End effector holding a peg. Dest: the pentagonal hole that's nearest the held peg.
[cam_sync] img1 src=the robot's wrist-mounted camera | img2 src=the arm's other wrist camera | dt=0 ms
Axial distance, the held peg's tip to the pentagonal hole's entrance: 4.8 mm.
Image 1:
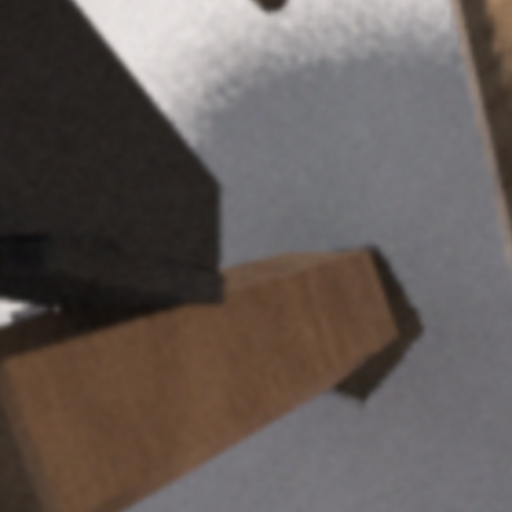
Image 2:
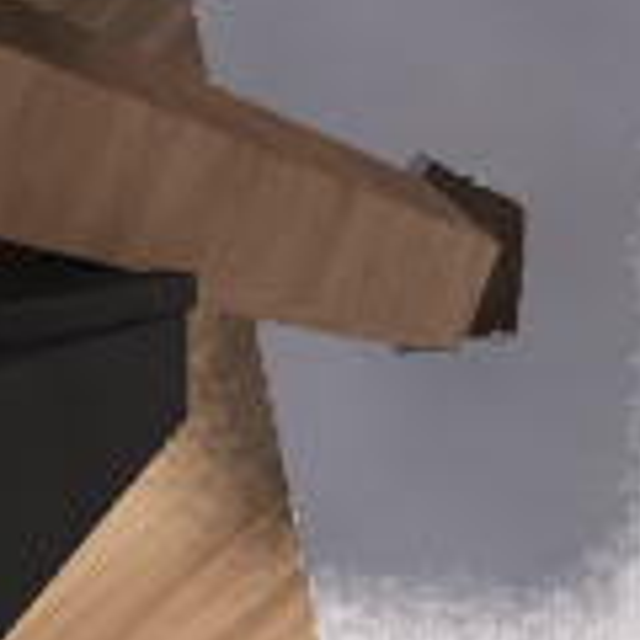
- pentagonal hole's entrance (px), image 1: [342, 322]
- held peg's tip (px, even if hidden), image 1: [329, 312]
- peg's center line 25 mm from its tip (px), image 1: [257, 342]
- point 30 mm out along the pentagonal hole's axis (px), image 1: [243, 300]
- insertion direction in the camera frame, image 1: [0.33, 0.02, 0.94]
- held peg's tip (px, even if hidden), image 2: [419, 271]
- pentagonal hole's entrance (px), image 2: [438, 259]
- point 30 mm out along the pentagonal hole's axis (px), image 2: [303, 282]
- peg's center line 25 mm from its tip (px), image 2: [294, 230]
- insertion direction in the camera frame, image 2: [0.42, 0.02, 0.91]
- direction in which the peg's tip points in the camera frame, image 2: [0.45, 0.22, 0.86]
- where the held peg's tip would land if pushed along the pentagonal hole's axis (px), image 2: [438, 267]
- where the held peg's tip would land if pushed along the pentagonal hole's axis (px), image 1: [343, 315]
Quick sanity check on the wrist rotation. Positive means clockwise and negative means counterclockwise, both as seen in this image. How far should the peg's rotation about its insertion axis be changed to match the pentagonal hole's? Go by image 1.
-13°
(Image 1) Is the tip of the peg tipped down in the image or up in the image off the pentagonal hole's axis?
up
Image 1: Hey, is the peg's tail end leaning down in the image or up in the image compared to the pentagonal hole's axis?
down
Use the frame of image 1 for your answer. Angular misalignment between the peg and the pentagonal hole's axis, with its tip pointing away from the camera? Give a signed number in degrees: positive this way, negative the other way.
5
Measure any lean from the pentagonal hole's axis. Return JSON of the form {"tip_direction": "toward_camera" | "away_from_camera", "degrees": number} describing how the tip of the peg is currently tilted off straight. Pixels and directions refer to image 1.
{"tip_direction": "away_from_camera", "degrees": 5}
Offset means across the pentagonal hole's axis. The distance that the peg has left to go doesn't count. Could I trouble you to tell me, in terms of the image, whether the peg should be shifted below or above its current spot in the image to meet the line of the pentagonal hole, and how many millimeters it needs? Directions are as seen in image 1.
Below, 0.8 mm
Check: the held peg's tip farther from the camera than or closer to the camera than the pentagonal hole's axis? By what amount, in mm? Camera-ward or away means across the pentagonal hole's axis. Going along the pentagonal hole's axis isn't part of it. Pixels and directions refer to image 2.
0.2 mm farther
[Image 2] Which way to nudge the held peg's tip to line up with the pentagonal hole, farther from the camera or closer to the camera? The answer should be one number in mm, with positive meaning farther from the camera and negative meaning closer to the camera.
-0.2
